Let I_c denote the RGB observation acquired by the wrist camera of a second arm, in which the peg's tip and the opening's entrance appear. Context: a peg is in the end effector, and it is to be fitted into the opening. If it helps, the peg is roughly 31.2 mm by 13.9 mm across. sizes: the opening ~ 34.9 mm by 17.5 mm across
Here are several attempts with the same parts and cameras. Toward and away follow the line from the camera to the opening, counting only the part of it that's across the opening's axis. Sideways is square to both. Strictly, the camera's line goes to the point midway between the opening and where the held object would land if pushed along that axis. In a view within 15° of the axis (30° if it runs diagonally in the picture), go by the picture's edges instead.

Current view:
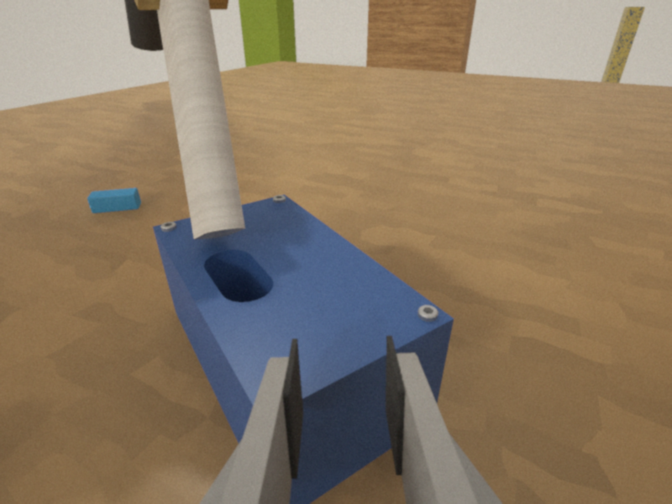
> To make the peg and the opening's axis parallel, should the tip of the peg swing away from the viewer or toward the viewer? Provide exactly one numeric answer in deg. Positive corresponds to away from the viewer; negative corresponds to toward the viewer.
32

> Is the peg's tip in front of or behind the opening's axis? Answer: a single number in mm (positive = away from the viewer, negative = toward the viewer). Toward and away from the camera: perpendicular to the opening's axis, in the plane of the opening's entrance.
14.3

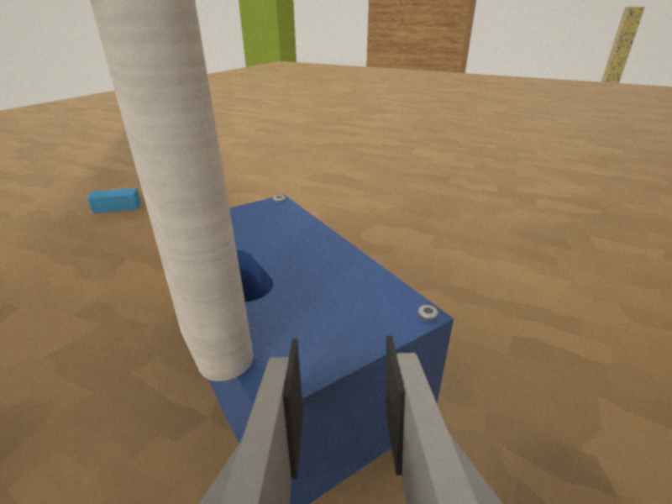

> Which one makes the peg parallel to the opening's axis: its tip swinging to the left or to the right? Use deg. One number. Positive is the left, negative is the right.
0

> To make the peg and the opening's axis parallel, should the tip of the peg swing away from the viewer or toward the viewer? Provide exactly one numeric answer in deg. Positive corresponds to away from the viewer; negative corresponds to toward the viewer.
2

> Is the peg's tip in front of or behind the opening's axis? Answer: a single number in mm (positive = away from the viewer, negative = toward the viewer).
-32.6

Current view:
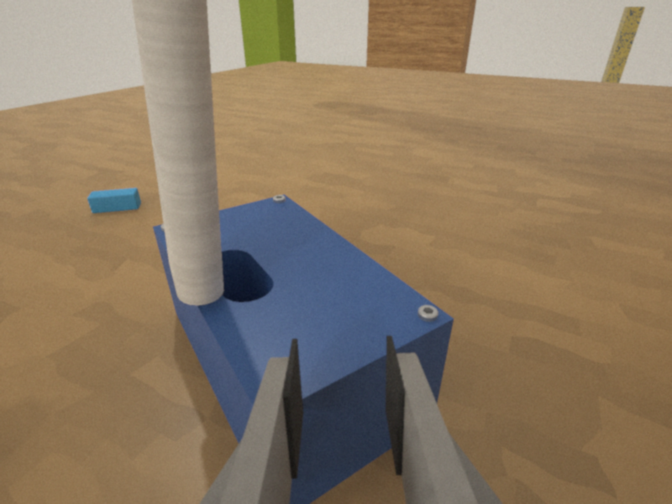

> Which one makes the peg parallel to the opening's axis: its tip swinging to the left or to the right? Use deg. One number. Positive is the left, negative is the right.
-5

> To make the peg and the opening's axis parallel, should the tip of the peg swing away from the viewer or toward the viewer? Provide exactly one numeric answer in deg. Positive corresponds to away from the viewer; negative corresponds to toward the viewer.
-3

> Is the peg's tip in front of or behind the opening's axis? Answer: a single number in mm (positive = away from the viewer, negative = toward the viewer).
-3.0

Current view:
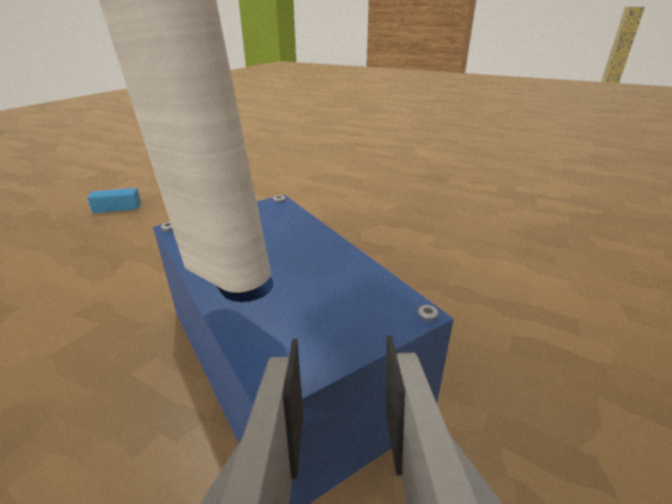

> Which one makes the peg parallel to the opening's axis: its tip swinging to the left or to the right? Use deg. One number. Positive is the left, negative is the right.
4

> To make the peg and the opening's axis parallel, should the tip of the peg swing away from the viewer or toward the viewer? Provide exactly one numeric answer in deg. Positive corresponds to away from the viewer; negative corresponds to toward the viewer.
3

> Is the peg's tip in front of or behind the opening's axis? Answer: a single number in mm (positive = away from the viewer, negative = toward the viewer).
-21.3

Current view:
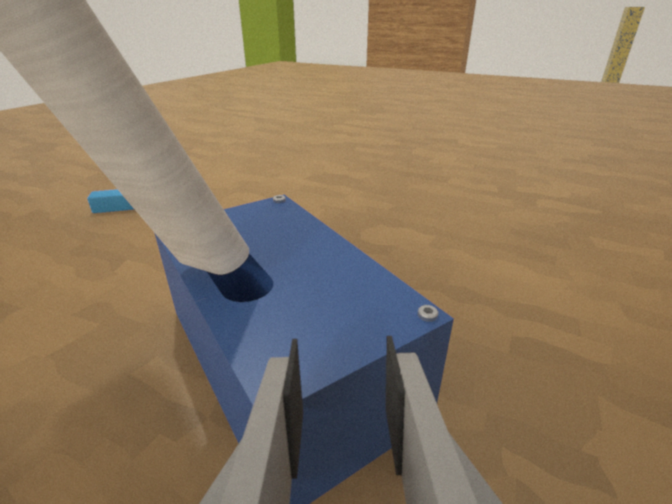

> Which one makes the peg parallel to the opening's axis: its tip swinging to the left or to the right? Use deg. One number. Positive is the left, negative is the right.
21

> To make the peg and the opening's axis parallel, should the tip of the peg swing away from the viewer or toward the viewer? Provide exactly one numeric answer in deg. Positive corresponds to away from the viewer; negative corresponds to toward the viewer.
-6

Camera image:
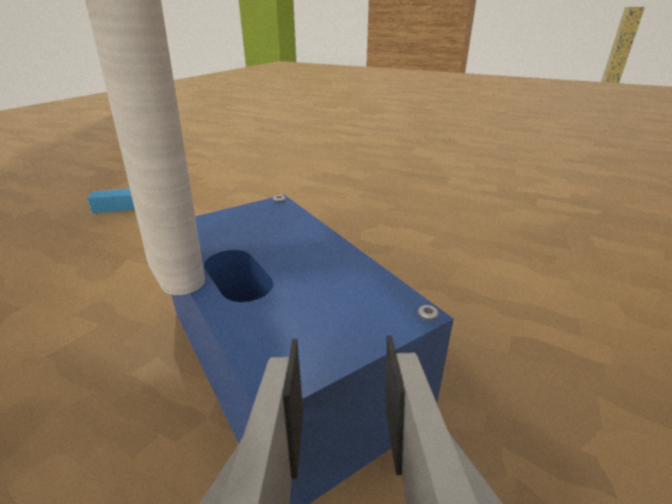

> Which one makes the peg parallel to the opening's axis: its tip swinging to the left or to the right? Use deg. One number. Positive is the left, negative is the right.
-2

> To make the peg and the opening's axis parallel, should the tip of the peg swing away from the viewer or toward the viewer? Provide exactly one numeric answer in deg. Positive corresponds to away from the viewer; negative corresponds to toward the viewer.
0

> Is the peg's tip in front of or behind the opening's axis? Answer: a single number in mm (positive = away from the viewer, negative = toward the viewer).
8.6

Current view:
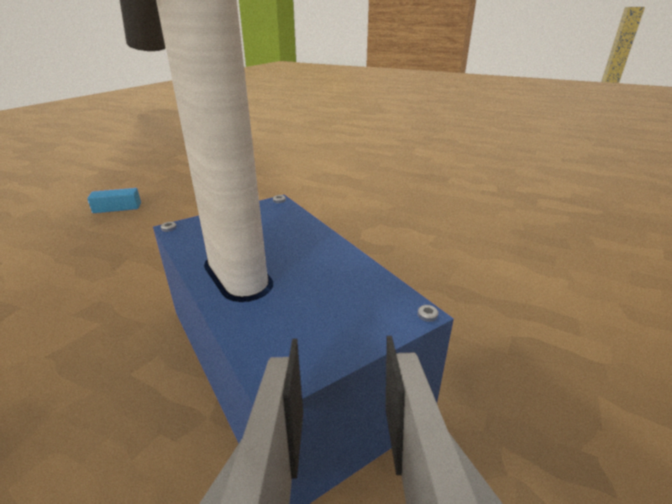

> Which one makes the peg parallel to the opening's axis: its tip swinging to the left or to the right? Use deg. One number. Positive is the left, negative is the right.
0

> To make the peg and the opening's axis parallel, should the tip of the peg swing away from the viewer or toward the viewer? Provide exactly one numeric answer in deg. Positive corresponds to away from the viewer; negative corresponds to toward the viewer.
0

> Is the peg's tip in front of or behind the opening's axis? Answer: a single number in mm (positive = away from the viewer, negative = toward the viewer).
0.0

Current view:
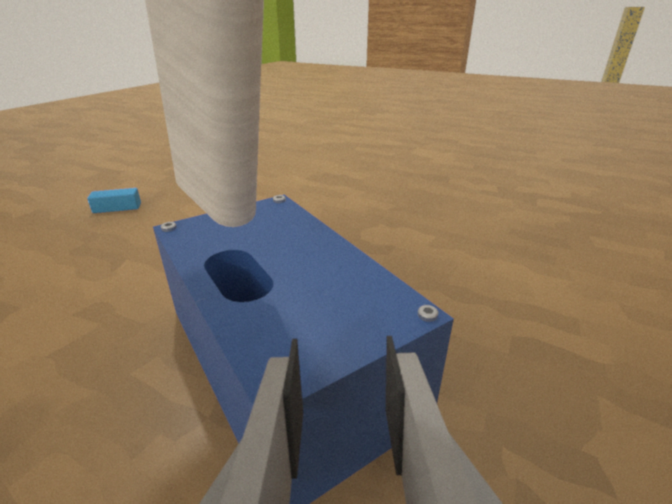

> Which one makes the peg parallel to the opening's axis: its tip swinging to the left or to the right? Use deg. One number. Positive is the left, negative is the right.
-4

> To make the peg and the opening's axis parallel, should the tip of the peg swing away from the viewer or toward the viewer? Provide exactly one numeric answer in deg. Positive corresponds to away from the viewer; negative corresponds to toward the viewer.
-22

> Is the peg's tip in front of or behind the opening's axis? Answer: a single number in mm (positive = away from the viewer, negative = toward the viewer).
1.9
